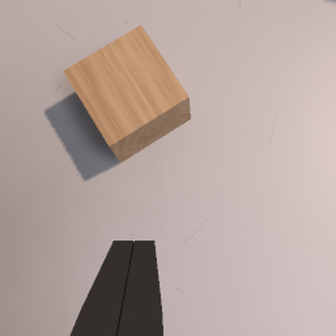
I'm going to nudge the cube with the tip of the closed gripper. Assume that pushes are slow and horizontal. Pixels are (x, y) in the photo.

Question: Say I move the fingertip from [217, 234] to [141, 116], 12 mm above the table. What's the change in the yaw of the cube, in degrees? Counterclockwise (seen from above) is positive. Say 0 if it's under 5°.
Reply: 0
